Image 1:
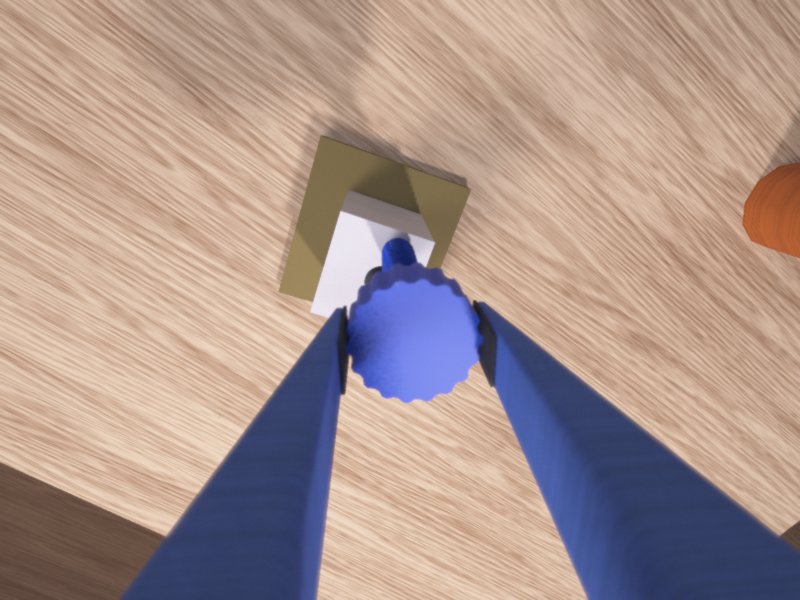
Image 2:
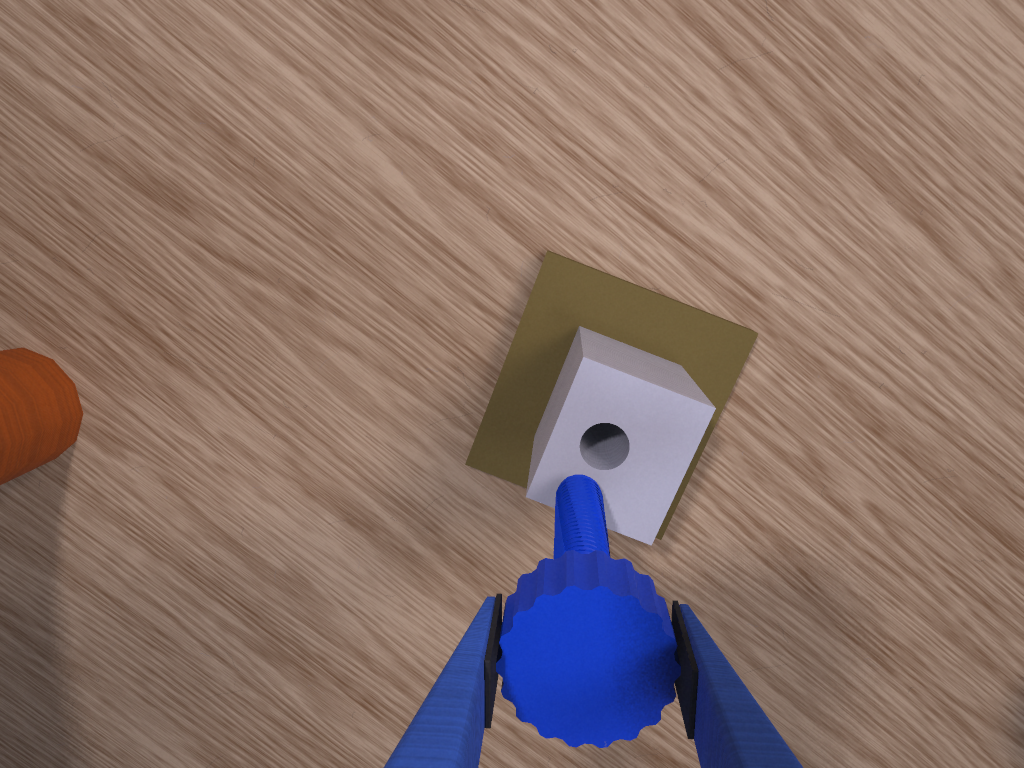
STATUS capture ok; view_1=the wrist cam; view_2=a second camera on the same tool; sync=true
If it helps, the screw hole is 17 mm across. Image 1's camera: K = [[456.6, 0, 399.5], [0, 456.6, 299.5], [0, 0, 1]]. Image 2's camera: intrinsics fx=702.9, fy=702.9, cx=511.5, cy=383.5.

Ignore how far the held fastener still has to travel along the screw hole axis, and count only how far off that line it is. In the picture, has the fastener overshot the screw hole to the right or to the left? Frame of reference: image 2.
It has overshot to the left.
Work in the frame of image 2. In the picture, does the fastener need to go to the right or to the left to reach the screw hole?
It needs to go to the right.
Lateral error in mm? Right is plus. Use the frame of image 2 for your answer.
-10.4 mm
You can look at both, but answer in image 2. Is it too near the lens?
No
